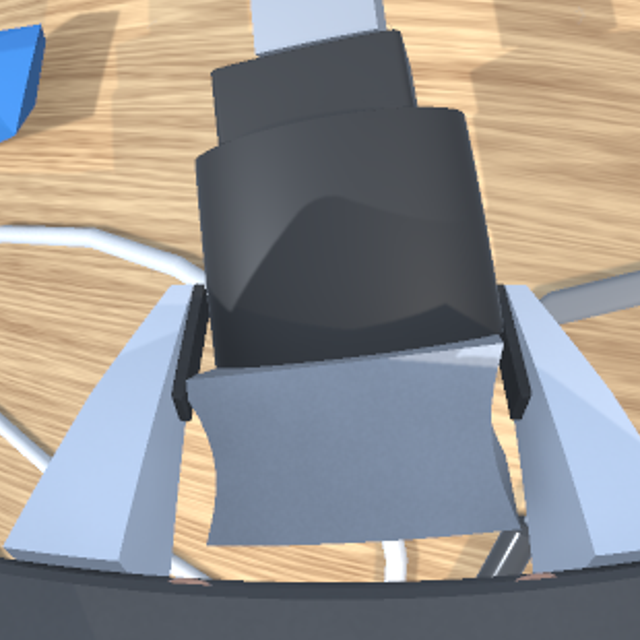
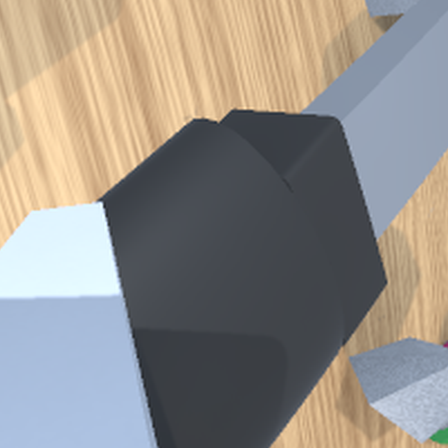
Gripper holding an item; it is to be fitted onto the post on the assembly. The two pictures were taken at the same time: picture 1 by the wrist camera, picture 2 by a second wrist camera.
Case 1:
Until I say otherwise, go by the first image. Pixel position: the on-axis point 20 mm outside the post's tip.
[334, 153]

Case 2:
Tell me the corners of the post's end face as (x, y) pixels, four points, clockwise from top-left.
[255, 54], [377, 28], [389, 47], [275, 69]

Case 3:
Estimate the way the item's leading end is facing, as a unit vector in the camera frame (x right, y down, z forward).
[-0.14, -0.99, -0.02]

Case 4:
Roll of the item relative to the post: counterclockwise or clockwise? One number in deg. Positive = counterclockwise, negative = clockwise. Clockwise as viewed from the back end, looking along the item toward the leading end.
-4

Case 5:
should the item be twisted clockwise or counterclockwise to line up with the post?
counterclockwise

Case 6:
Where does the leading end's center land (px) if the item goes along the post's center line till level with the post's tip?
[313, 50]

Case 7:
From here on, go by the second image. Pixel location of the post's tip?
[323, 194]

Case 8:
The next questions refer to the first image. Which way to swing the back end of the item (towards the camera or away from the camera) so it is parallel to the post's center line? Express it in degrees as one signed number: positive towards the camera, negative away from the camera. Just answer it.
-3

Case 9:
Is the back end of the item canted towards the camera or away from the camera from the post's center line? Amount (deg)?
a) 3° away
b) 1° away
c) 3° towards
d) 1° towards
c

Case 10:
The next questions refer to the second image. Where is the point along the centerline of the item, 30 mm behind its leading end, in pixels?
[195, 334]

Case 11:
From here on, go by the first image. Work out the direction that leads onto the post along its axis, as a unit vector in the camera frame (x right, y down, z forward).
[-0.11, -0.99, -0.06]

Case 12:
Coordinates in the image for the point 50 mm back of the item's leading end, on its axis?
[353, 340]

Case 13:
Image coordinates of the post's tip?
[323, 49]

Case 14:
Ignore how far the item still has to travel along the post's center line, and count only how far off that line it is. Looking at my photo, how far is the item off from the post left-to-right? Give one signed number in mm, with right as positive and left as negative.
-2 mm

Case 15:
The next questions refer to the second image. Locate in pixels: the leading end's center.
[312, 199]

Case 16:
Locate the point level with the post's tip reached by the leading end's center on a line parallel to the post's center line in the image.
[324, 186]

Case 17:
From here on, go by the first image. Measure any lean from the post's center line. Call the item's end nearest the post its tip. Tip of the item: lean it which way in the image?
Right

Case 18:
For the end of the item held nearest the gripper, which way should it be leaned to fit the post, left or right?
left

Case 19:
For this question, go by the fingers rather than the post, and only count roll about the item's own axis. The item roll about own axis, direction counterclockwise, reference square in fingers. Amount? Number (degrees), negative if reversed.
12

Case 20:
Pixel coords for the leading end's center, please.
[315, 67]

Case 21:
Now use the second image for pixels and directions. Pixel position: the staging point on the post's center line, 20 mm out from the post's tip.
[248, 272]
